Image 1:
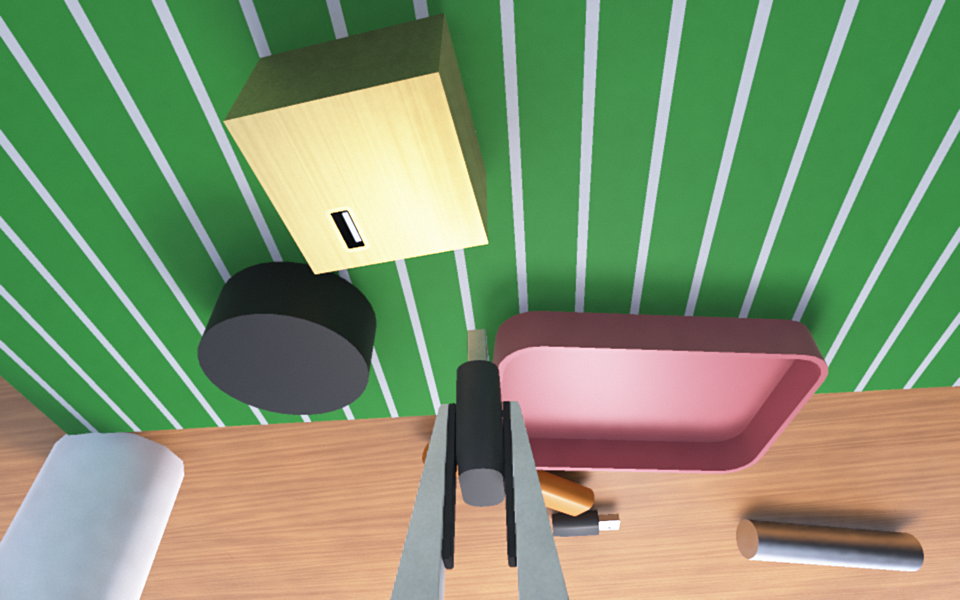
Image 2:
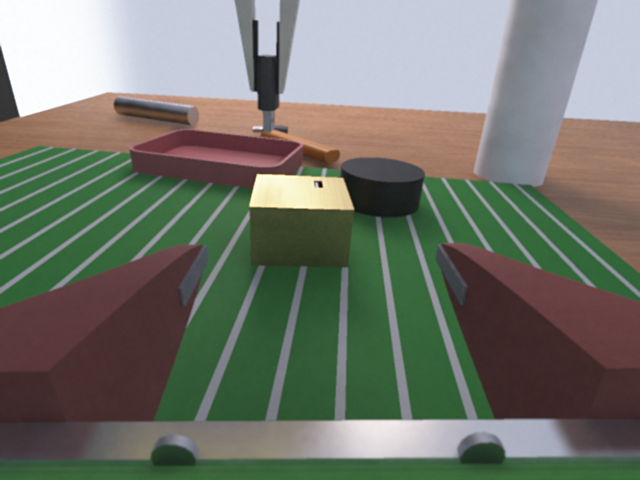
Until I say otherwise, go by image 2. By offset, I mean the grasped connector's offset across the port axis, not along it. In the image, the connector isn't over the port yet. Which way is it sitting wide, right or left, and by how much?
Left, 28.4 mm
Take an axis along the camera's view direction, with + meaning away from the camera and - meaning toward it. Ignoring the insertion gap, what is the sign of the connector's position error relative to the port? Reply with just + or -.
+
